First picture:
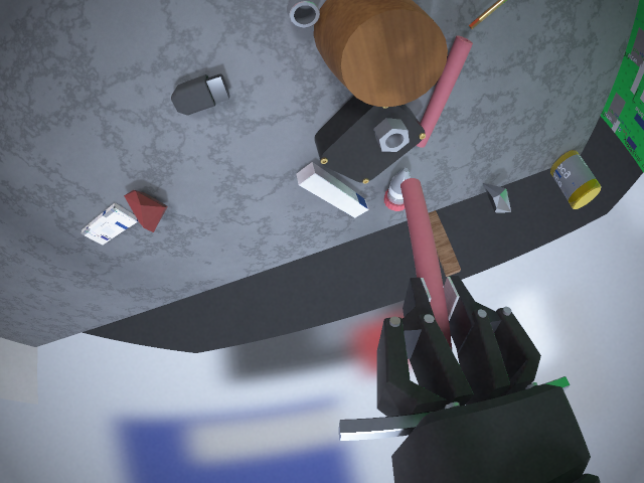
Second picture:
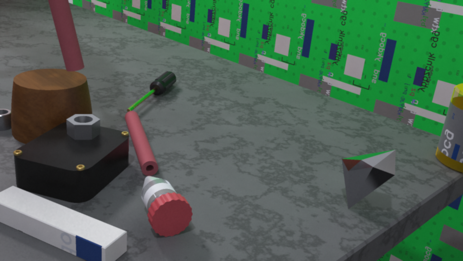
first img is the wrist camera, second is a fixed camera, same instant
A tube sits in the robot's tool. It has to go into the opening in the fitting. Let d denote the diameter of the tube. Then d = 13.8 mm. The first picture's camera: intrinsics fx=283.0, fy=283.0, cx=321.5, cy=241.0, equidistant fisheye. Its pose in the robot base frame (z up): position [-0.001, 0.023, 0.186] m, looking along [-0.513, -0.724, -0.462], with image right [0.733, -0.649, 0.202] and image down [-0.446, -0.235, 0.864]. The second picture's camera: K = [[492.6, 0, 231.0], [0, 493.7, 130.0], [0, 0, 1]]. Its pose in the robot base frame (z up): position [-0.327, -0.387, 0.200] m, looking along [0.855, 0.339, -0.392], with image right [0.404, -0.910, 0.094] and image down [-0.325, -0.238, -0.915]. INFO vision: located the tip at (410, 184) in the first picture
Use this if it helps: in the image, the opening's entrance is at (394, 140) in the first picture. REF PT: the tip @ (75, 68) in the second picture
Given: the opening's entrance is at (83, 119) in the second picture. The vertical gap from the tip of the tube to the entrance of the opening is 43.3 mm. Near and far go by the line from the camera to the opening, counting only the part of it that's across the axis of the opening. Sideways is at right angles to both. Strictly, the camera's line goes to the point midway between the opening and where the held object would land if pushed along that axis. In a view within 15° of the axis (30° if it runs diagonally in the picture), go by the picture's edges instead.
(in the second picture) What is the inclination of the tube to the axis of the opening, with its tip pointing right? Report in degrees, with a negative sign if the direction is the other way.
11
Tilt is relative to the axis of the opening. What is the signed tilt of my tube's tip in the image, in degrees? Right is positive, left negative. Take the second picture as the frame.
11°
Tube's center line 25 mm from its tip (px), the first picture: (417, 216)
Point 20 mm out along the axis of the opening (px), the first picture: (404, 159)
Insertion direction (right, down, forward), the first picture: [-0.20, -0.86, 0.46]
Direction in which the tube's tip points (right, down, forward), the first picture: [0.00, -0.87, 0.49]
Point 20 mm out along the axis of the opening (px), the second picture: (82, 96)
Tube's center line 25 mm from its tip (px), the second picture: (67, 36)
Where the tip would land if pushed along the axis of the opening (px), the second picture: (77, 119)
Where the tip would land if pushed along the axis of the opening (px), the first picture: (388, 141)
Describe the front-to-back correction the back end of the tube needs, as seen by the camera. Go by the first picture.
Leaning away from the camera
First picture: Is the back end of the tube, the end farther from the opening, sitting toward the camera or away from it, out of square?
Toward the camera
